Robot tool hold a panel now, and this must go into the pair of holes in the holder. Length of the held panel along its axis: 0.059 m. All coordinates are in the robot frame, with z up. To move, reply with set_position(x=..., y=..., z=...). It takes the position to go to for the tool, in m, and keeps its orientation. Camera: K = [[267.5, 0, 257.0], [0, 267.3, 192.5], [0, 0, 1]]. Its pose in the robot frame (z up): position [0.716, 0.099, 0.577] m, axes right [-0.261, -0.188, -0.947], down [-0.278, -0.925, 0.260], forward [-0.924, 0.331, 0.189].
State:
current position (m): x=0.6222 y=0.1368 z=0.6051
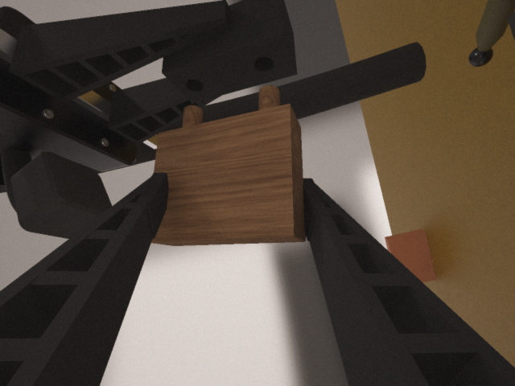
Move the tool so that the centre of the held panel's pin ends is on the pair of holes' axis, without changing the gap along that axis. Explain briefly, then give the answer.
Now at x=0.6222 y=0.1368 z=0.6051
Move by x=-0.0057 y=0.0005 z=0.0030
x: 0.6222 - 0.0057 = 0.6165
y: 0.1368 + 0.0005 = 0.1373
z: 0.6051 + 0.0030 = 0.6081
Answer: set_position(x=0.6165, y=0.1373, z=0.6081)
